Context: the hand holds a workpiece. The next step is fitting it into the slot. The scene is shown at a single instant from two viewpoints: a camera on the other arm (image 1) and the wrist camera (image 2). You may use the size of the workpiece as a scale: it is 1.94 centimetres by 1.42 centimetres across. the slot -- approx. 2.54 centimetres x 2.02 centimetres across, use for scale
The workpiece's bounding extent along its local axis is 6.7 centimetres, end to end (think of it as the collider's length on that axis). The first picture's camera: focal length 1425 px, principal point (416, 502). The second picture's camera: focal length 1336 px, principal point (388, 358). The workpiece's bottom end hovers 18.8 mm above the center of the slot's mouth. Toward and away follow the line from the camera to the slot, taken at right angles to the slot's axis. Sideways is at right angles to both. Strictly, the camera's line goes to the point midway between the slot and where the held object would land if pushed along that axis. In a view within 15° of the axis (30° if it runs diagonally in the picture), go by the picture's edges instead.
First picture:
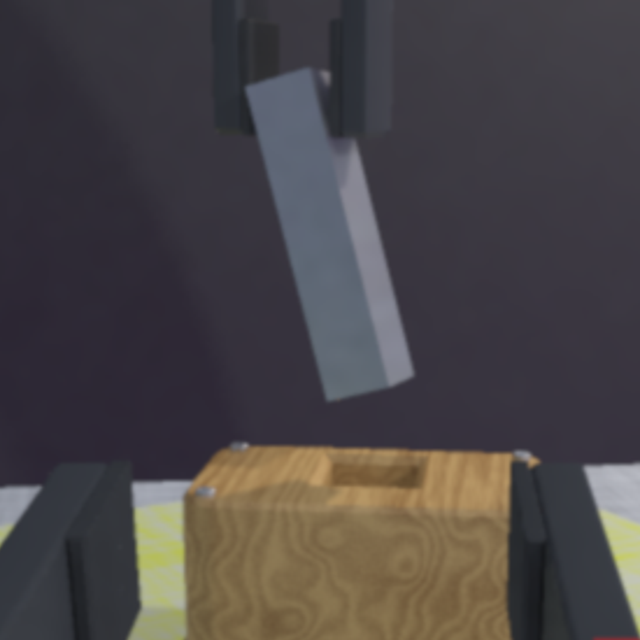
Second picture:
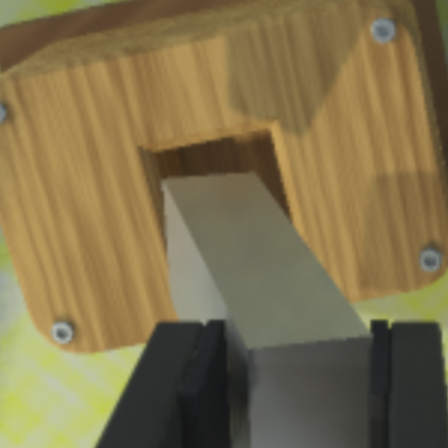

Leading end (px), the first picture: (371, 388)
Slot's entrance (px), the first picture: (370, 469)
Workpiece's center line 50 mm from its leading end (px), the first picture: (313, 159)
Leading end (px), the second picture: (211, 235)
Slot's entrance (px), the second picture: (228, 214)
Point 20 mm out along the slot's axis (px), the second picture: (214, 248)
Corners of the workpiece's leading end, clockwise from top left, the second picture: (162, 178), (254, 171), (258, 288), (170, 297)
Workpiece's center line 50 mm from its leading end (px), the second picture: (280, 362)
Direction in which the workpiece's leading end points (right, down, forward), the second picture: [-0.29, -0.40, 0.87]
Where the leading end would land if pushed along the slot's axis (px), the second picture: (225, 204)
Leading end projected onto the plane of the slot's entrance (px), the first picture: (370, 472)

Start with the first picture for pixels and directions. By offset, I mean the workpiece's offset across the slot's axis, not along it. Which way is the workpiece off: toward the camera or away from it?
Toward the camera, 2 mm.

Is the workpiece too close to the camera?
Yes.

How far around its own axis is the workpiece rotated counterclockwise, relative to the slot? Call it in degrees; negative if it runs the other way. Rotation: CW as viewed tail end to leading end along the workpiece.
-12

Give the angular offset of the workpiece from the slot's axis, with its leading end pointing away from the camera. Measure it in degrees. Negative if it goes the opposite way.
-8

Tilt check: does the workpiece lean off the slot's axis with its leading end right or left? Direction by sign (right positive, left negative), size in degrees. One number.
15

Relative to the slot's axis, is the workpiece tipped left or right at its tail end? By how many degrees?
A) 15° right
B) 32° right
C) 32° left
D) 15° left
D
